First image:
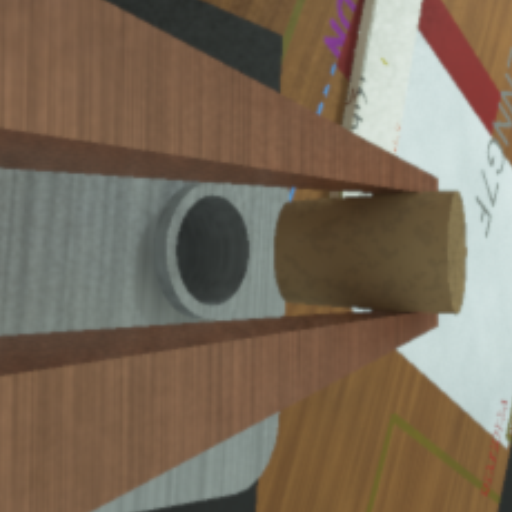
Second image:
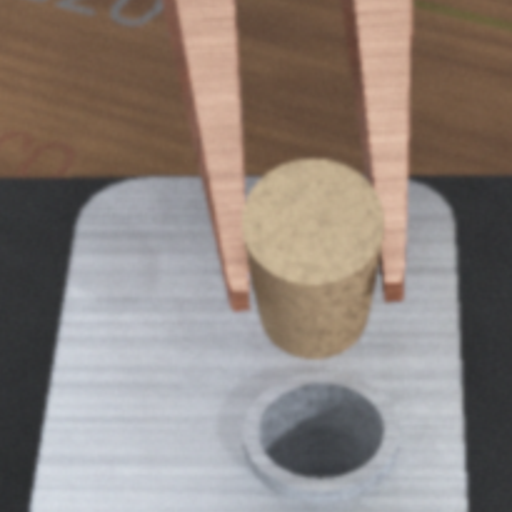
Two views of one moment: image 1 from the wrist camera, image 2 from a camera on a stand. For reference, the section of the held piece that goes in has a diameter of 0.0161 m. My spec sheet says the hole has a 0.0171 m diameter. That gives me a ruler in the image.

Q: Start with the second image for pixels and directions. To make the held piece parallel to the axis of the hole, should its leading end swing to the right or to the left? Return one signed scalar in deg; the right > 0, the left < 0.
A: 0.6
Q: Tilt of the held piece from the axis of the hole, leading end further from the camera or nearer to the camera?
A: further
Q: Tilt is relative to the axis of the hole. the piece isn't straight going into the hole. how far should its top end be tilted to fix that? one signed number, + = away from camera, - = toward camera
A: +18.4°
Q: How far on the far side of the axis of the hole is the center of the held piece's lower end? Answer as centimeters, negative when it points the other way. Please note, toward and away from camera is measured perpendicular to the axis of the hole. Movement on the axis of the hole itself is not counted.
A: 0.50
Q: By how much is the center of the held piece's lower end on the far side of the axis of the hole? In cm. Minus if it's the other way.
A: 0.50
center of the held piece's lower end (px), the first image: (289, 251)
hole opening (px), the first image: (214, 250)
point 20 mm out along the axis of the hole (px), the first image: (321, 250)
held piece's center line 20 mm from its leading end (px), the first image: (428, 252)
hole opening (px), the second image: (321, 429)
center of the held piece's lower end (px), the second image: (313, 309)
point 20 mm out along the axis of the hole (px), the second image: (317, 327)
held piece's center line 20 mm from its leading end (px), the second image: (313, 236)
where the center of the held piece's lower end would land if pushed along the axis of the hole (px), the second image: (317, 402)
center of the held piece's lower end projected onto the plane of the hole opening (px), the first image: (192, 251)
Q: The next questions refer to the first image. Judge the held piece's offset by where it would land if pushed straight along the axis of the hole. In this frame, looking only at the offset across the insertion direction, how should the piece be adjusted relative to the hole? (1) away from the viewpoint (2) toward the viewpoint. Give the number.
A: 1
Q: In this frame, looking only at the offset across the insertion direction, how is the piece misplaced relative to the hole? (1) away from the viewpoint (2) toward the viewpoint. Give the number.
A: 2
